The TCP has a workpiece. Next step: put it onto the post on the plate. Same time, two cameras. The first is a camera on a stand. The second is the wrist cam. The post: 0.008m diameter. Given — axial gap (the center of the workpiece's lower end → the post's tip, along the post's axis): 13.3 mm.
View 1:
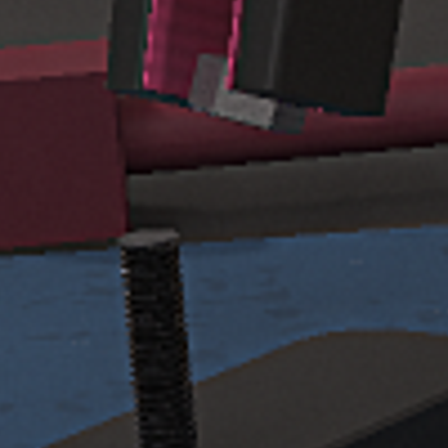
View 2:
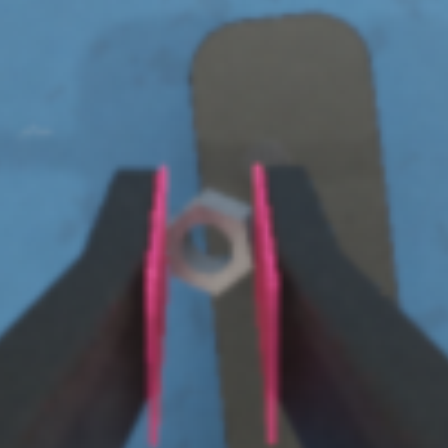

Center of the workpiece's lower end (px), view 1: [243, 120]
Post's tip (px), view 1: [148, 236]
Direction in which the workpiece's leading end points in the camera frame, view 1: [-0.25, 0.97, 0.08]
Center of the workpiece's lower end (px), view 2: [216, 233]
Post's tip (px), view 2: [266, 163]
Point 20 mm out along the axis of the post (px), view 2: [263, 160]
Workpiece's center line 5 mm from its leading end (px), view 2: [209, 244]
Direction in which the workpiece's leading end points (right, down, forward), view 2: [0.21, -0.24, 0.95]
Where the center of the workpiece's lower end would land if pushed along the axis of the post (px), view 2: [222, 230]
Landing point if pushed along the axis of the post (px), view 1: [252, 222]

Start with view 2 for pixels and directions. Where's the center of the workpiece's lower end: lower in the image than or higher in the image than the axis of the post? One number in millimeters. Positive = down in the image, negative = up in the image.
11

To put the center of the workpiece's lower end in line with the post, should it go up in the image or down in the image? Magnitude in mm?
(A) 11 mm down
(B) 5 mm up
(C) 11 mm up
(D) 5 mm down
C

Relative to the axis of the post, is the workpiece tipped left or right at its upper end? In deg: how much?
9° left

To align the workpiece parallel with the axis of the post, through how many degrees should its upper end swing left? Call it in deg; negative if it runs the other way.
-9

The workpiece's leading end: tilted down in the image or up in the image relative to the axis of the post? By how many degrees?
19° up

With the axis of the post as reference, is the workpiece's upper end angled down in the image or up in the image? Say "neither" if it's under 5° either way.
Down

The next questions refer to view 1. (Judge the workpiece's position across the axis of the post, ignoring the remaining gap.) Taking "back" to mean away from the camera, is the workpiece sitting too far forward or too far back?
too far back
